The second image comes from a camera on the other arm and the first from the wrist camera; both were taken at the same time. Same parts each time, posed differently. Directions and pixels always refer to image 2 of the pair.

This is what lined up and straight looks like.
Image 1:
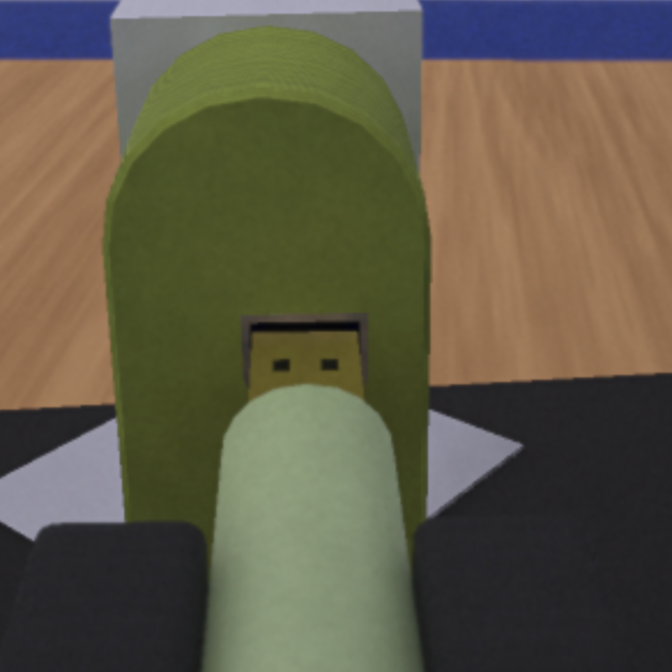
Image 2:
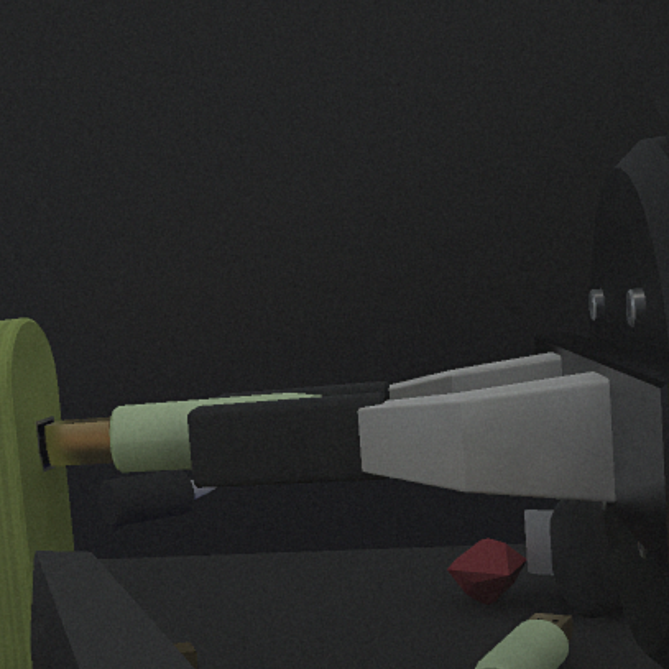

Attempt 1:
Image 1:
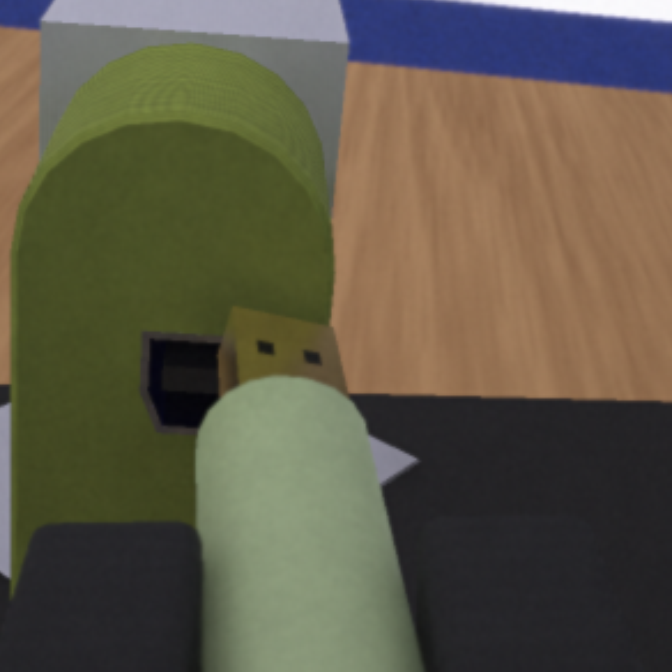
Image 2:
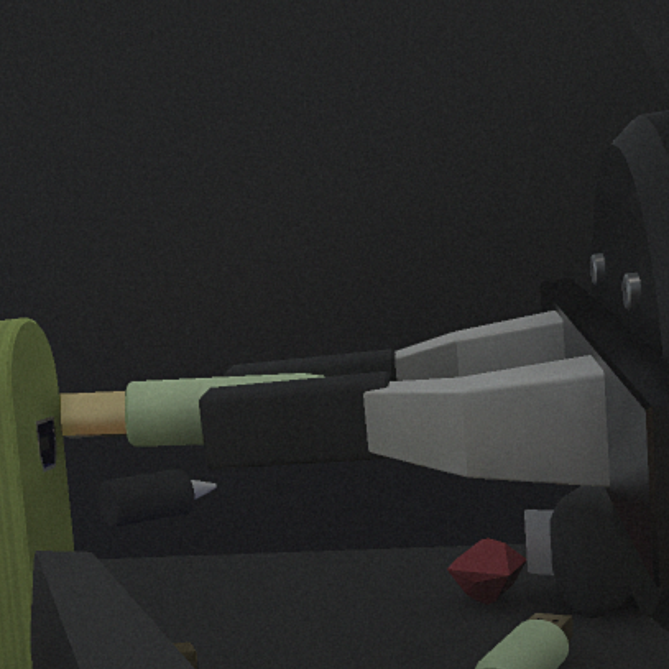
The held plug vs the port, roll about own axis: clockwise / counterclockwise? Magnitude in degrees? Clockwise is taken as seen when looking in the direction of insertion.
11° clockwise
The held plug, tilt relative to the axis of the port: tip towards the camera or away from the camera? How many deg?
4° towards
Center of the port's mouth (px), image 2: (47, 444)
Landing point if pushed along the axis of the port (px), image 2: (54, 417)
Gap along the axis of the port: 2.1 mm

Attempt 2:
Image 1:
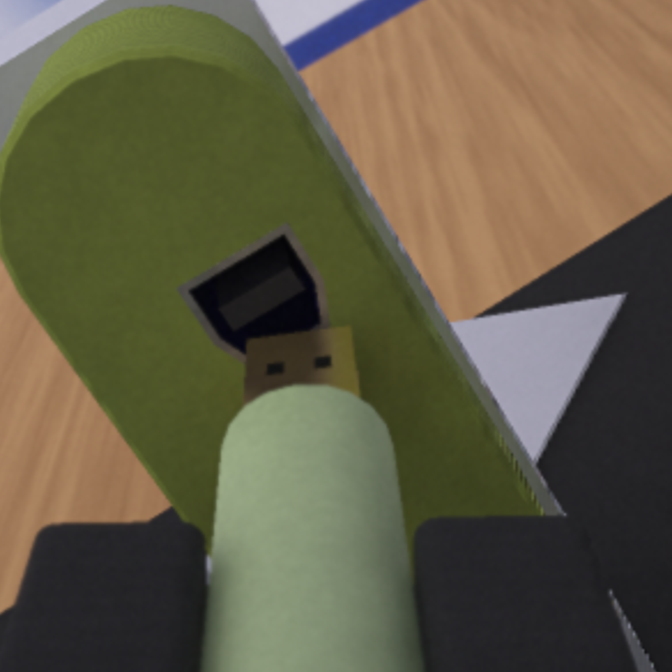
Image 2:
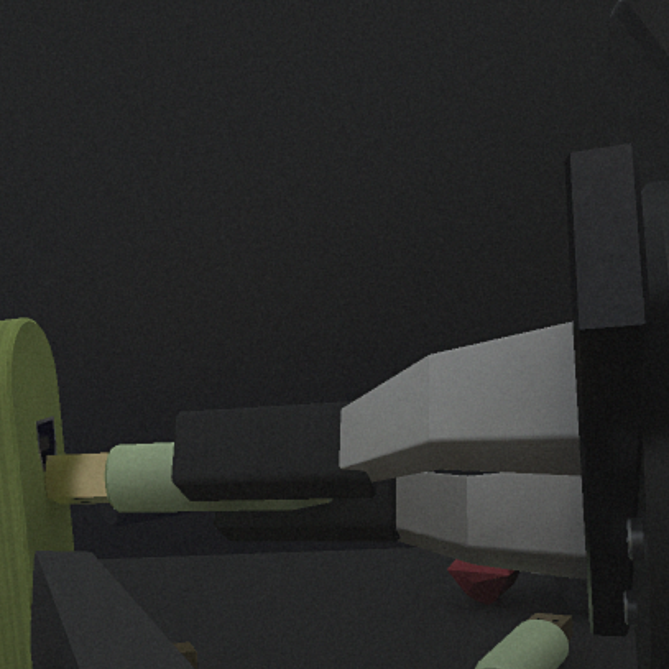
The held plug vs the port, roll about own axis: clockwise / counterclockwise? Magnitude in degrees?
22° clockwise
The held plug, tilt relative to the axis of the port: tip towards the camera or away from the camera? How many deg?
6° away
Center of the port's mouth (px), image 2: (47, 444)
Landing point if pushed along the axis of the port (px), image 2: (50, 480)
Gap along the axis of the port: 0.6 mm
